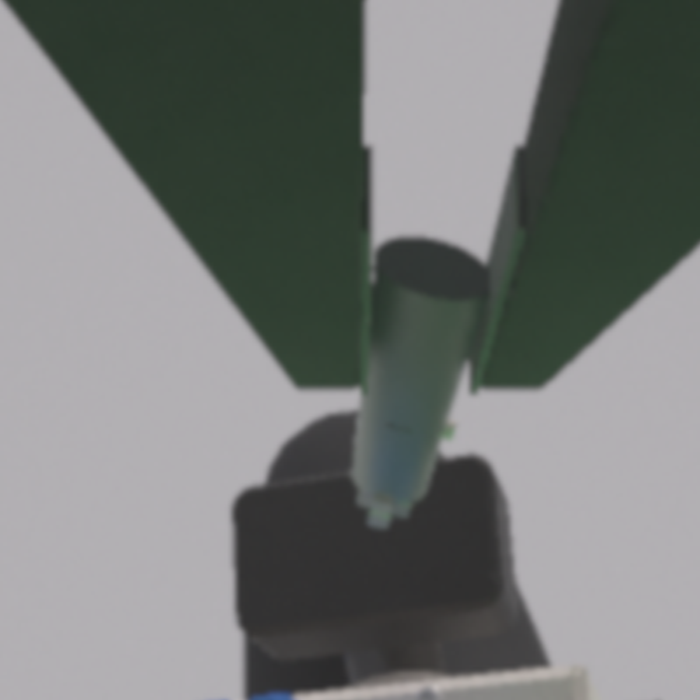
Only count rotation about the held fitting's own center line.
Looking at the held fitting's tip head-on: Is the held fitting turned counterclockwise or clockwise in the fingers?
Counterclockwise

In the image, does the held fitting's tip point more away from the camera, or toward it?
Away
